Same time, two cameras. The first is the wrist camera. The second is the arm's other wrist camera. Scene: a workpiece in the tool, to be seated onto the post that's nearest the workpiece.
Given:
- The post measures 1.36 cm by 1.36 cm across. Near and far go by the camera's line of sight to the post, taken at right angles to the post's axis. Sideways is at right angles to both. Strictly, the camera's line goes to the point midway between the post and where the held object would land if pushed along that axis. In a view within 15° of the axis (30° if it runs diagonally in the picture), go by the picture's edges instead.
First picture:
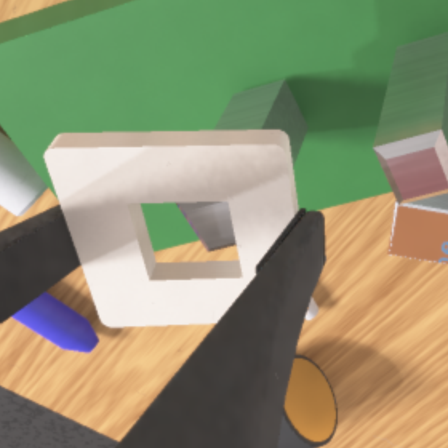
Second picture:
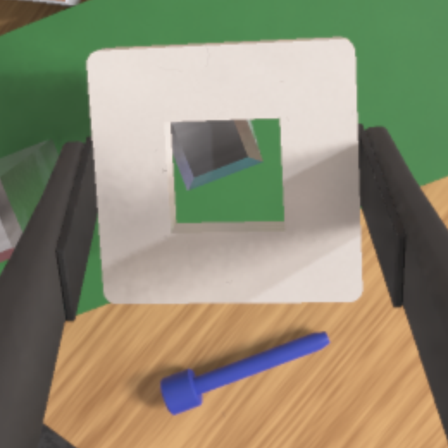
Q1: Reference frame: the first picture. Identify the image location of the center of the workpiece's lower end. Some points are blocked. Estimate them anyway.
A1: (193, 224)

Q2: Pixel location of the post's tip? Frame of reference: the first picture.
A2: (218, 225)

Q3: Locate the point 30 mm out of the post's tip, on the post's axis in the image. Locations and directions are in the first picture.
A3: (169, 329)

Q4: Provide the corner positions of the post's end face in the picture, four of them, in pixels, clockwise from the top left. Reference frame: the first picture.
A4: (184, 211), (228, 200), (251, 238), (209, 248)

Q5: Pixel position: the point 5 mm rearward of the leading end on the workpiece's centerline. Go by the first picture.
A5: (188, 239)

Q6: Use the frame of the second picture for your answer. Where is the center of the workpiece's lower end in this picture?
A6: (227, 168)

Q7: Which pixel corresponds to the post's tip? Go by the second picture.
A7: (210, 140)

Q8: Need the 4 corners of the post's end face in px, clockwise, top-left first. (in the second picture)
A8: (172, 124), (226, 103), (248, 157), (193, 177)

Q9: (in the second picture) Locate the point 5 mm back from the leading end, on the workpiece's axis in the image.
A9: (225, 175)

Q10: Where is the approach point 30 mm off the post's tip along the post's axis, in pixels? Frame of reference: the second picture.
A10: (208, 175)

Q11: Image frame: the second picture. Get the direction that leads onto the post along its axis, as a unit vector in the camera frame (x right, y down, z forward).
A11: [0.03, -0.10, 0.99]

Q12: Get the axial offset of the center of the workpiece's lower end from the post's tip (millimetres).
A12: 5.2

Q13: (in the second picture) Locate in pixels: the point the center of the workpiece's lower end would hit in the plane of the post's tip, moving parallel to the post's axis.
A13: (227, 162)

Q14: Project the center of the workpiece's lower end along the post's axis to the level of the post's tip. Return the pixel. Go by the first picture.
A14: (201, 209)

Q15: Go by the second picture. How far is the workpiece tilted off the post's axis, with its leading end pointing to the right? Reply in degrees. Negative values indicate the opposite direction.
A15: 6

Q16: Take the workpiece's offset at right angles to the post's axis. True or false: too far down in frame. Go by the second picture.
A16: True

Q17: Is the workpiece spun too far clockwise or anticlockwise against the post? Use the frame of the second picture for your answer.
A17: clockwise

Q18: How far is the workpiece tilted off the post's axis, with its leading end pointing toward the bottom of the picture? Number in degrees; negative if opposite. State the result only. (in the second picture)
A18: -2

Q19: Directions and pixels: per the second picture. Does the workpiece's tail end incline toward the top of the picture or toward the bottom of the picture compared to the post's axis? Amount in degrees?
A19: 2 deg down

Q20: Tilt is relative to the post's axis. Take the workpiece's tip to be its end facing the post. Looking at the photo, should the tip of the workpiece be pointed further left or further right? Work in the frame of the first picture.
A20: It should be pointed further right.

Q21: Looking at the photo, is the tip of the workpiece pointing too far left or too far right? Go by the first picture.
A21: It's pointing too far left.
